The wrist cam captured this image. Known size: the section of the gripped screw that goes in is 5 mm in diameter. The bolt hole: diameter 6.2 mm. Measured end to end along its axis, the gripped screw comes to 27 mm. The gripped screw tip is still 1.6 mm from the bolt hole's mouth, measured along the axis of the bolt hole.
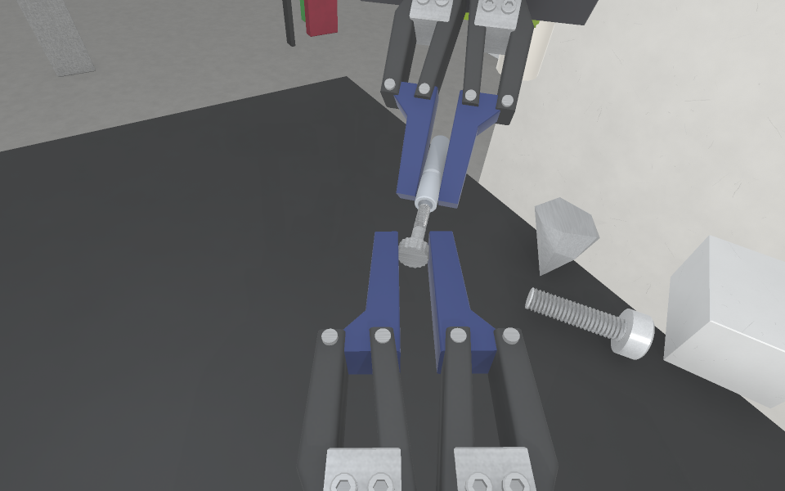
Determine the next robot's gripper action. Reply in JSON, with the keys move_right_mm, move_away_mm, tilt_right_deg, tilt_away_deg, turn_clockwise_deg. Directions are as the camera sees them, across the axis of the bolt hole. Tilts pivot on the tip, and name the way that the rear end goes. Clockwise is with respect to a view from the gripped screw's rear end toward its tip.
{"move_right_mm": 0.0, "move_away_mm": -0.1, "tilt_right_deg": 0, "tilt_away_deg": 0, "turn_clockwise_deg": 0}
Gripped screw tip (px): (424, 208)
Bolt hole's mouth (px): (425, 205)
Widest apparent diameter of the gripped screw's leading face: 12 px
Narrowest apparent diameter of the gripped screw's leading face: 8 px
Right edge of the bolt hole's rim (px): (432, 206)
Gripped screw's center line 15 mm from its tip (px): (418, 234)
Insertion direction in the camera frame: [0.22, -0.74, 0.64]
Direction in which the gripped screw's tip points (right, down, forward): [0.22, -0.74, 0.64]
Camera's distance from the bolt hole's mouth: 16.7 cm
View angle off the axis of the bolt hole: 44 deg
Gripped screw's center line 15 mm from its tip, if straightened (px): (418, 234)
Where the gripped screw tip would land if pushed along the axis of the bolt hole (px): (425, 205)
